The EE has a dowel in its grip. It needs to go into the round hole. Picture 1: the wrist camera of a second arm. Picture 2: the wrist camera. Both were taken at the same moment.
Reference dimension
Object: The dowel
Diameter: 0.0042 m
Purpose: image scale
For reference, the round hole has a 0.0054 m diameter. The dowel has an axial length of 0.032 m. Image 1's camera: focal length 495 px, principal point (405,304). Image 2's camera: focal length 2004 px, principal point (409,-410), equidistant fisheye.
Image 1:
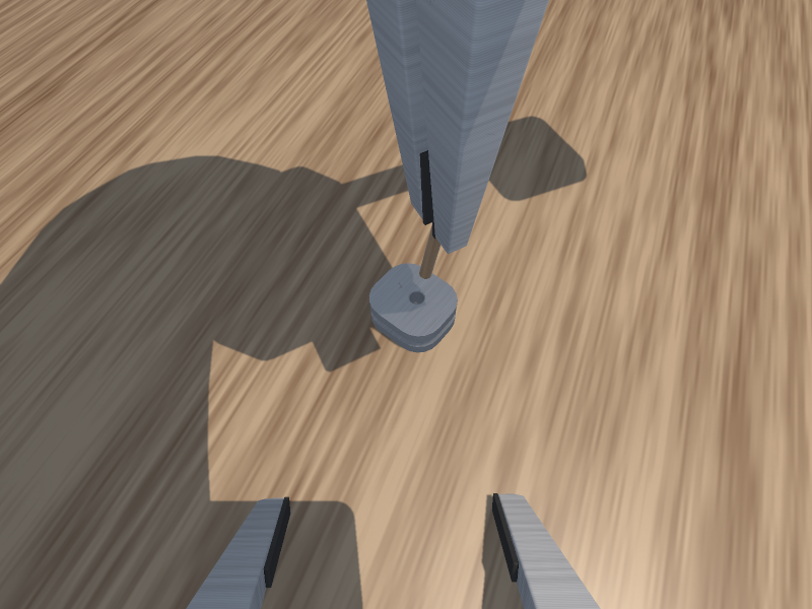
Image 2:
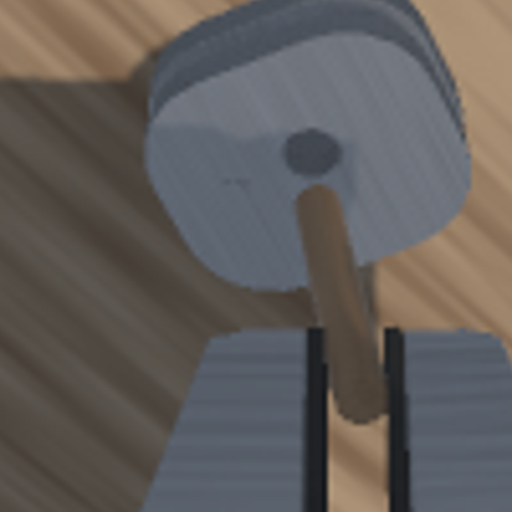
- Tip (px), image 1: (425,273)
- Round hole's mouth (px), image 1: (416,297)
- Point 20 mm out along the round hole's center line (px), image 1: (417,263)
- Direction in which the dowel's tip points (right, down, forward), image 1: [-0.13, 0.51, 0.85]
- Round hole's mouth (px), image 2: (311,155)
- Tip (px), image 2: (317,205)
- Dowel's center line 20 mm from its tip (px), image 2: (343,318)
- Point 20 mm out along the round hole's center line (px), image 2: (316,278)
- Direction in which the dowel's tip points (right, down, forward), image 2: [-0.14, -0.17, 0.97]
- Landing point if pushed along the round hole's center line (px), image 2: (314,130)
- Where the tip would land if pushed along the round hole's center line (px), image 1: (424,294)
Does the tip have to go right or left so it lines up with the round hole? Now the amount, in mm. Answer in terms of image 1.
Left, 2.7 mm
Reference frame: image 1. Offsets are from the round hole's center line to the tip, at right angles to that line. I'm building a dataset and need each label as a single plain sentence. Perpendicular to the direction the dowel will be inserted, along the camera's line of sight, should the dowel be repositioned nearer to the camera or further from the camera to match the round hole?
It should be repositioned nearer to the camera.
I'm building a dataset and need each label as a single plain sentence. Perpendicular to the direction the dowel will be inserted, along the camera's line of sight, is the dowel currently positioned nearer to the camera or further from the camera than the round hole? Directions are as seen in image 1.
It is positioned further from the camera.
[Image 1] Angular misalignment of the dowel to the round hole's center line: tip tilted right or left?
Left
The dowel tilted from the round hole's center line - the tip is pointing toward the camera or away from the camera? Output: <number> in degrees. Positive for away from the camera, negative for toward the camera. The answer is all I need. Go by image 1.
1
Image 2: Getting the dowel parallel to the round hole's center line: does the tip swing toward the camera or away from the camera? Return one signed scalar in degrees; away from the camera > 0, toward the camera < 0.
-6
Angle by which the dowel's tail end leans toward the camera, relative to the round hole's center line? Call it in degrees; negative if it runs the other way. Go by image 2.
6
